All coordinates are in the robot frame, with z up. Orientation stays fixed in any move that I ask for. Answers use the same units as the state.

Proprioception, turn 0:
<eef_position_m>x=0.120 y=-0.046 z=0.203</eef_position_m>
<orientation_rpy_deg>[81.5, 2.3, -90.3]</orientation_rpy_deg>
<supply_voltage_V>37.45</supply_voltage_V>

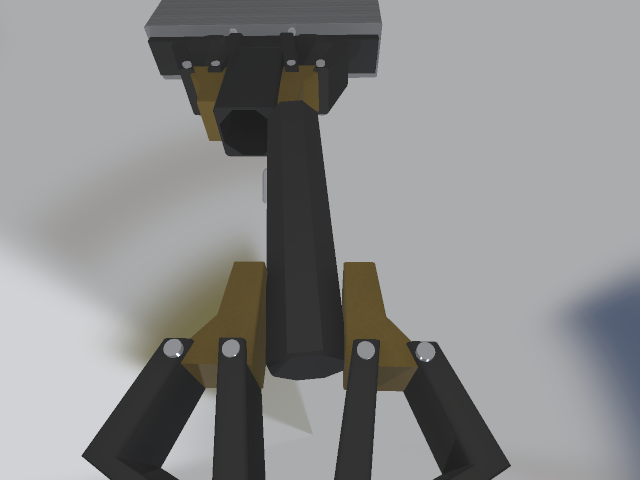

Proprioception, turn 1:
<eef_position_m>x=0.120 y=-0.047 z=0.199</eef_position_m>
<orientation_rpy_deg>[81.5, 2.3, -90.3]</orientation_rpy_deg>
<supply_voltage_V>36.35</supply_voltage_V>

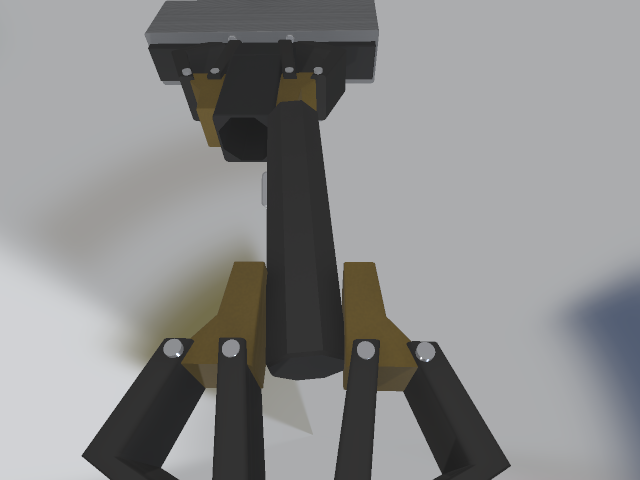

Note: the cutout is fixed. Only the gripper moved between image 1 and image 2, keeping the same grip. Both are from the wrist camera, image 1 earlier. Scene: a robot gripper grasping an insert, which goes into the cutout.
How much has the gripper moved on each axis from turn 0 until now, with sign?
x=0.000 y=-0.001 z=-0.004
